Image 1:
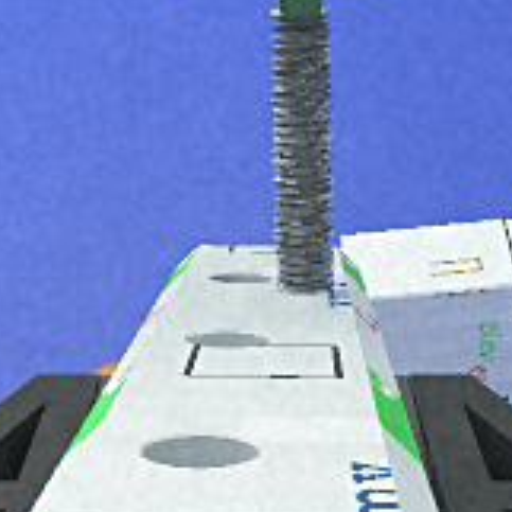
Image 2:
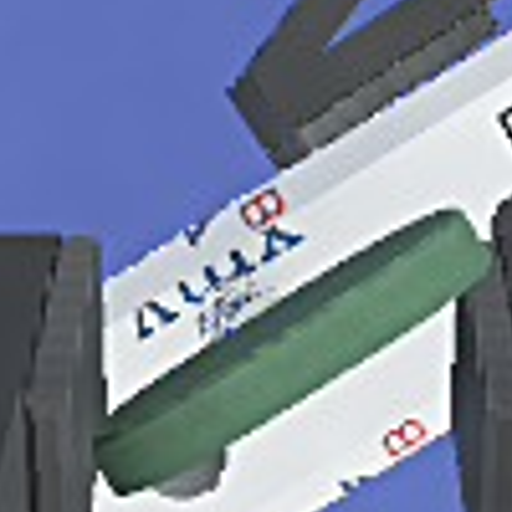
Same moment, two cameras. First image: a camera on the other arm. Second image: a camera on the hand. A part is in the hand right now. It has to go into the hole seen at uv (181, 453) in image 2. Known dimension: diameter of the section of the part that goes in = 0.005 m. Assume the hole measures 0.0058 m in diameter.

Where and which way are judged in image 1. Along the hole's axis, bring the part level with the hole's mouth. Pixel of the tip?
[304, 292]
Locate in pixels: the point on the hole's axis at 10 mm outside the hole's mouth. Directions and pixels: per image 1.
[244, 164]
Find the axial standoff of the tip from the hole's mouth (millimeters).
0.4 mm
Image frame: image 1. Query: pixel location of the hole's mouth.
[243, 277]
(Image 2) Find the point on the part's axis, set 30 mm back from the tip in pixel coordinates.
[289, 348]
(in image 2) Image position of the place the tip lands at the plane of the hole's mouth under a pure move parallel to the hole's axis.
[235, 317]
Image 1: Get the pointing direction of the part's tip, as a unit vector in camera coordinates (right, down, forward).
[0.03, 0.94, 0.33]
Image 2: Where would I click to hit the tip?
[235, 317]
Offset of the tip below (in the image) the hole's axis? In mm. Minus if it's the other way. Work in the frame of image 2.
-8.5
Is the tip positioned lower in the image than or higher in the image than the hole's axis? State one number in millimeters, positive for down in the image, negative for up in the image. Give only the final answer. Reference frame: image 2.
-8.5
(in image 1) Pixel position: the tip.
[305, 288]
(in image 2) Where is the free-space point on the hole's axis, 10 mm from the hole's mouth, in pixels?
[172, 479]
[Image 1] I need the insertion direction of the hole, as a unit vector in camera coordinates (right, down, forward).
[-0.01, 0.97, 0.23]
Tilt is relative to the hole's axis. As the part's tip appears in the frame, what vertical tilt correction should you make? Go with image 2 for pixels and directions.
Tip tilted up
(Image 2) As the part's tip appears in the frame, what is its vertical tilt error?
Tip tilted down
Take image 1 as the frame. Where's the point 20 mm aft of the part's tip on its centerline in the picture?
[301, 40]
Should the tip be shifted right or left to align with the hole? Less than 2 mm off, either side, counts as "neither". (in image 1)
Left
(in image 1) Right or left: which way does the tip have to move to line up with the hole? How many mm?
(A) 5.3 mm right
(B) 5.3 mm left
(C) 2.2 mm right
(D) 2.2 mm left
B
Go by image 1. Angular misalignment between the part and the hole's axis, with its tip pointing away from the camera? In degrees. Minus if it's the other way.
6
